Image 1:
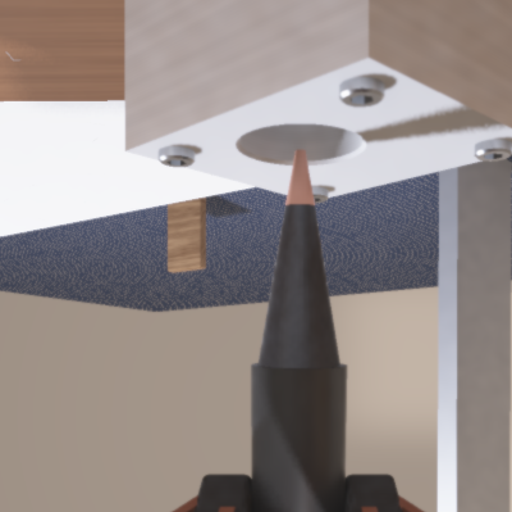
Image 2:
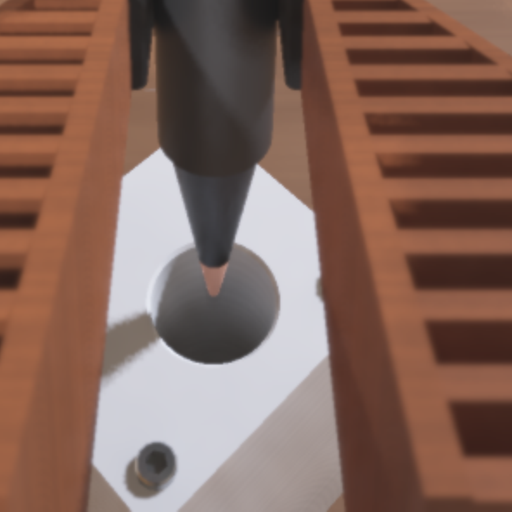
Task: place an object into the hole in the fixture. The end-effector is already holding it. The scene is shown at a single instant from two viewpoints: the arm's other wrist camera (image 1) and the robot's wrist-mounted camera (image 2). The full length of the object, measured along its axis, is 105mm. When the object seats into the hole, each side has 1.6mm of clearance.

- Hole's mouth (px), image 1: (301, 146)
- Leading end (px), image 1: (300, 150)
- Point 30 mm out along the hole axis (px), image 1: (300, 351)
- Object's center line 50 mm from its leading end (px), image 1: (298, 480)
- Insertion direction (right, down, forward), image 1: [0.00, -1.00, -0.01]
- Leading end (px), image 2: (213, 291)
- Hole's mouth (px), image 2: (213, 299)
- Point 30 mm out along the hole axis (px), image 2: (213, 175)
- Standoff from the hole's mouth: 0.2 mm
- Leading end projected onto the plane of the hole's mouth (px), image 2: (213, 292)
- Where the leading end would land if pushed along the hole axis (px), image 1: (300, 148)
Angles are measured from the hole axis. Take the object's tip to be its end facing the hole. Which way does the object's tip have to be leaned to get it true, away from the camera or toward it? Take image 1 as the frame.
Away
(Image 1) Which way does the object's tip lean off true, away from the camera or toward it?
Toward
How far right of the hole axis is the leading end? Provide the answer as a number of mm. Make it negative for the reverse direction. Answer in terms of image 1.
-0.1
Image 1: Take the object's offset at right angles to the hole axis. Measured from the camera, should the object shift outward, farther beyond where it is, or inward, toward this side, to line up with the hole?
Inward
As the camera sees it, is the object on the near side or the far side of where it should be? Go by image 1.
the far side
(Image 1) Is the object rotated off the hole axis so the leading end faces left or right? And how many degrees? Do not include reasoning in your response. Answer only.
0 deg
